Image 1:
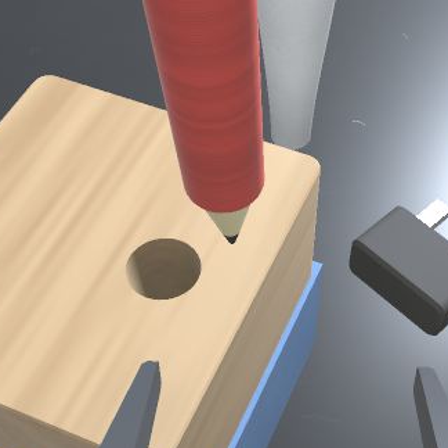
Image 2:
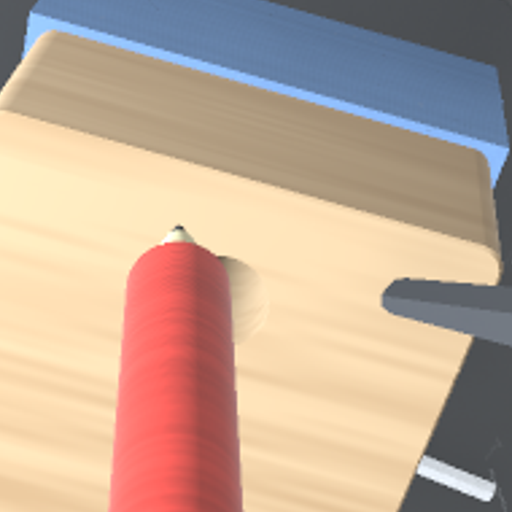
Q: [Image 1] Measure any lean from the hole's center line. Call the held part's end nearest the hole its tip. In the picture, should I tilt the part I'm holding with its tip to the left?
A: Yes

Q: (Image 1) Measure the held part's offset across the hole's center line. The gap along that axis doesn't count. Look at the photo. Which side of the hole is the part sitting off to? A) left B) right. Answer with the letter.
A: B

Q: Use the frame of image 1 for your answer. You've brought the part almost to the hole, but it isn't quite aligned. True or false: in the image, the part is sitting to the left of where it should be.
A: False

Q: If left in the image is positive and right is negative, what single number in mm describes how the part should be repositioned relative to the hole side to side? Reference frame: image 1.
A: +14 mm

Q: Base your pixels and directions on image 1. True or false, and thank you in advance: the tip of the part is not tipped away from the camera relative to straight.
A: False

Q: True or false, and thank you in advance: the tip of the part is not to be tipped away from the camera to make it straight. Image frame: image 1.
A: True

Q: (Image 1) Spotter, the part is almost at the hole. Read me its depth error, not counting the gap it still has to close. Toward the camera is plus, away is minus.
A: -1 mm

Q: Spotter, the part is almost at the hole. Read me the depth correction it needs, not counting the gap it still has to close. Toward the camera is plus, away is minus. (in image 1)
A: +1 mm

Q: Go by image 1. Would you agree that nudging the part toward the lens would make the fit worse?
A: No
